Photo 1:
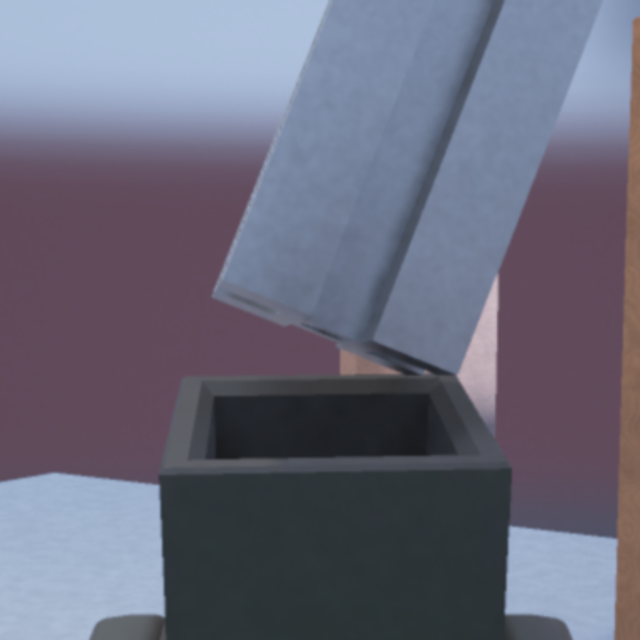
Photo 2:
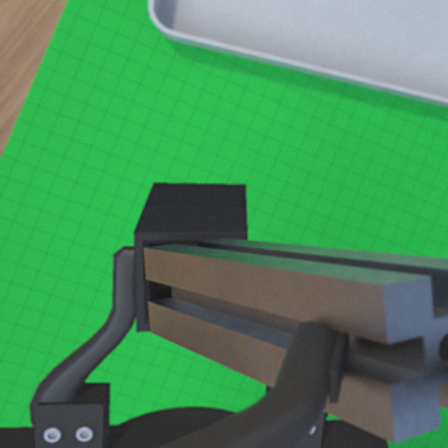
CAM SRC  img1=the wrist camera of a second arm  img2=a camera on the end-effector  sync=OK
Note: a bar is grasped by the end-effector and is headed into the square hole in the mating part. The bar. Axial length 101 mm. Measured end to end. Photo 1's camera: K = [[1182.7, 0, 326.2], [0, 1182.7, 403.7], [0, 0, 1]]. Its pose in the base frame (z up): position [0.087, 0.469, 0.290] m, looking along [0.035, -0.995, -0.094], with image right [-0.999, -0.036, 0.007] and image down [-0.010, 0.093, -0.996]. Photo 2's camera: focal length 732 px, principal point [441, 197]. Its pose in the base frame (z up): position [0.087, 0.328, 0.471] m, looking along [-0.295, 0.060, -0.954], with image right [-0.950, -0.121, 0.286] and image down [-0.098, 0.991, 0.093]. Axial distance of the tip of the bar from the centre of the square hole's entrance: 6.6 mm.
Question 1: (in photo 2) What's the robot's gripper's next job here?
Tilt the bar's tail end 20° to the left and 20° away from the viewer, pivoting on its tip. Twist it 2° clockwise, as seen from its tail end. Shift the bar 0.2 cm away from the viewer. Then push it straight in.
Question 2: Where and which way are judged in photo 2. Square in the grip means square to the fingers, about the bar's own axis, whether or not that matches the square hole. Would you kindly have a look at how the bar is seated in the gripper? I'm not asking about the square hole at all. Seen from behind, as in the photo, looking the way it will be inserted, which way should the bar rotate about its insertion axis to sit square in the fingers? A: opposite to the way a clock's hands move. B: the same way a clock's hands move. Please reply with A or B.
B
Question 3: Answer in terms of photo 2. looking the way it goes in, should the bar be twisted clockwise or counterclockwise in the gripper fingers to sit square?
clockwise
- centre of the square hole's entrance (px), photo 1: [327, 414]
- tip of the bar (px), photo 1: [324, 332]
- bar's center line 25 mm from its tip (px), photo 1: [428, 66]
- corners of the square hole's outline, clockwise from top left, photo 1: [213, 384], [428, 381], [463, 450], [203, 455]
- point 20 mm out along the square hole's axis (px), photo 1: [327, 178]
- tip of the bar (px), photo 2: [189, 283]
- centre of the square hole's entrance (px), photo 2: [191, 282]
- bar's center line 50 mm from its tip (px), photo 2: [281, 306]
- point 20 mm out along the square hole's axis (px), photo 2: [186, 317]
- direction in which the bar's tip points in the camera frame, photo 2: [-0.62, 0.01, 0.79]
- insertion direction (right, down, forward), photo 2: [-0.26, -0.29, 0.92]
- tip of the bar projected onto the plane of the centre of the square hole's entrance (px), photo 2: [191, 273]
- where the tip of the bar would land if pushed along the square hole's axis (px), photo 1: [324, 406]
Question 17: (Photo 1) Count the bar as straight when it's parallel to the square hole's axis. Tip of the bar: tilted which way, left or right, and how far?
21° to the left
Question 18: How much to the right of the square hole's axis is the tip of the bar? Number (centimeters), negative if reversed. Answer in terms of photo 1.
0.0
